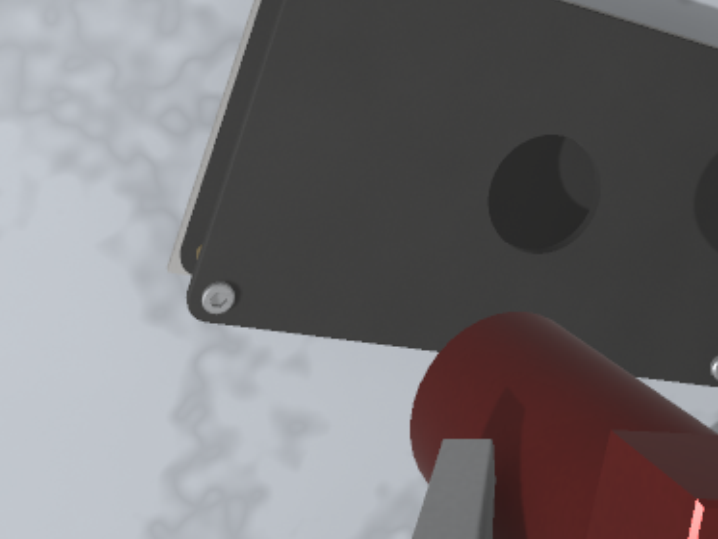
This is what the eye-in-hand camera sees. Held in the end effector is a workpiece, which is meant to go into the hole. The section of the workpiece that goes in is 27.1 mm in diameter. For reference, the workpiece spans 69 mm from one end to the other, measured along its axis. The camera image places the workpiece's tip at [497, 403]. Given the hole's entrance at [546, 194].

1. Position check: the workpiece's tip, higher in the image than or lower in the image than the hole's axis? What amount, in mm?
Lower, 3.4 mm

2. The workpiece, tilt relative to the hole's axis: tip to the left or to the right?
Left

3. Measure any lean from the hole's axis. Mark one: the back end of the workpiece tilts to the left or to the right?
right

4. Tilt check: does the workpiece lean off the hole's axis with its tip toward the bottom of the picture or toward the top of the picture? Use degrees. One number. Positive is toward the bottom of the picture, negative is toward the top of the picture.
+4

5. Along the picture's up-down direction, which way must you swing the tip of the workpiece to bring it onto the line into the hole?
Upward
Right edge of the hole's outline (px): [600, 186]
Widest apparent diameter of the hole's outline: 124 px
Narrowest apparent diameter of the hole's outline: 107 px
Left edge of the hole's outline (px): [488, 202]
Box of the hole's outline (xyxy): [488, 135, 600, 253]
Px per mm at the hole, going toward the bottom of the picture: 4.3
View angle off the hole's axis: 27°
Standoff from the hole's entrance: 80.6 mm
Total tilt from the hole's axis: 6°
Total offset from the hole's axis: 38.9 mm
